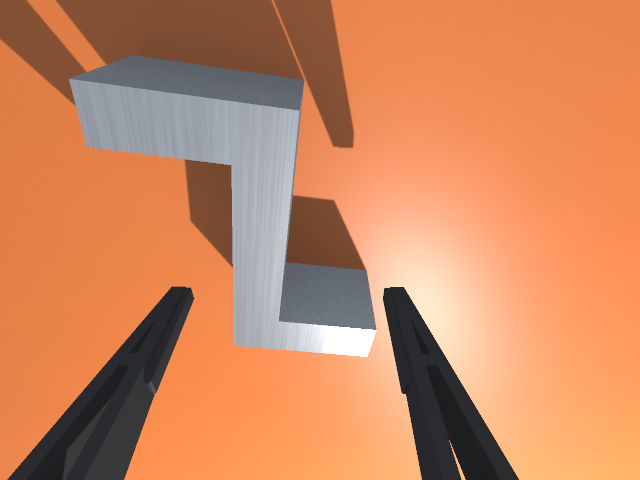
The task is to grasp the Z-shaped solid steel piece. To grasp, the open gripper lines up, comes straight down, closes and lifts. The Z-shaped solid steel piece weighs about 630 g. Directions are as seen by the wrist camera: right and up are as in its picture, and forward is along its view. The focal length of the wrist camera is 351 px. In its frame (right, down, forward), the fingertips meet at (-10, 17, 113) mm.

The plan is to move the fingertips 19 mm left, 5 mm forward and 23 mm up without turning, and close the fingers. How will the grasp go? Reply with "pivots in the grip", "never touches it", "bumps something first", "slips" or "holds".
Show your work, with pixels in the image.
Open fingertips: (142, 221) and (324, 221)
Their height above the table: 16 mm
Way in: clear.
The fingers overlap it by 16 mm from their tips.
Width at the pads: 16 mm
Once gripped, the pads press on it about 5° from head-on.
Weight: about 630 g
Center of mass: (265, 225), 2 mm horizontally from the middle of where it's gripped
The pads can hold that.
Answer: holds
